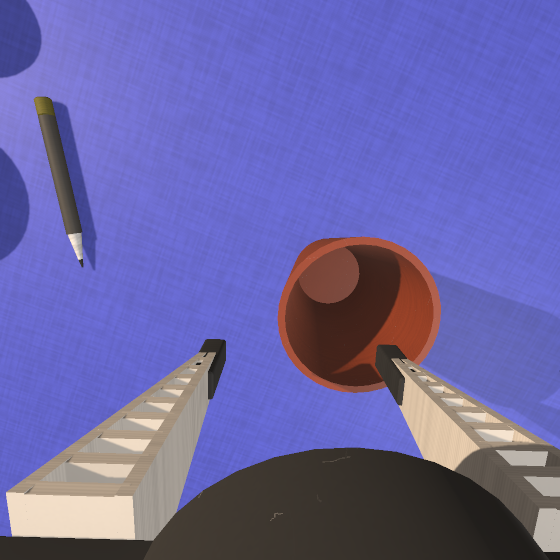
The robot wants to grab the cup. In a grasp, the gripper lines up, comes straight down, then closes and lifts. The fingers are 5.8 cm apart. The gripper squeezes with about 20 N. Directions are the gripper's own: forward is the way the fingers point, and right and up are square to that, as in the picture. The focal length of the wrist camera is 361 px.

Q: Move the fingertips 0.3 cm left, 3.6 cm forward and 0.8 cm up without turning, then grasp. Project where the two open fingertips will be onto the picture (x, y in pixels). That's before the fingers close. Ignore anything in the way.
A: (230, 304) and (350, 308)

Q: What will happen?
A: It's held firmly, and lifts cleanly.
